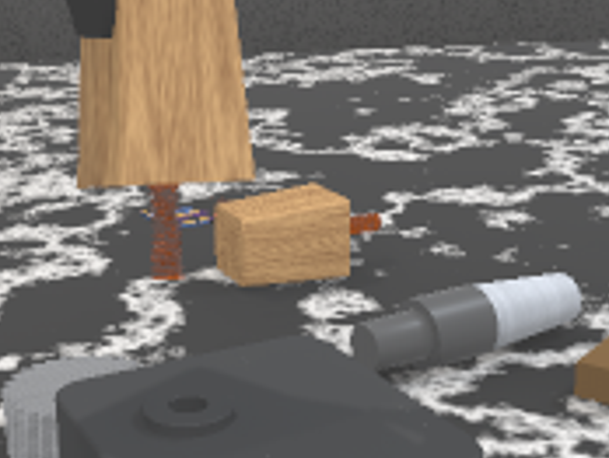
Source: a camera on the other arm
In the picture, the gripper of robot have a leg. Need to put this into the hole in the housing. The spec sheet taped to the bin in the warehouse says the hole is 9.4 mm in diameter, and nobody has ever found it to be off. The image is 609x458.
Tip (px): [168, 278]
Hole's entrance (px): [188, 403]
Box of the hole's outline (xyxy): [168, 395, 207, 412]
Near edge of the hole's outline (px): [188, 412]
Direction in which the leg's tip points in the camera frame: [0.05, 1.00, 0.03]
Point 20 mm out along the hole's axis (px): [184, 325]
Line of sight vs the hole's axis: 64.7 deg
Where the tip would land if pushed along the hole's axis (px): [174, 399]
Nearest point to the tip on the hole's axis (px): [182, 282]
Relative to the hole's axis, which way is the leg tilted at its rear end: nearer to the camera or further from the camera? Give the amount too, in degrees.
14.9 deg further
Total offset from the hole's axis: 4 mm
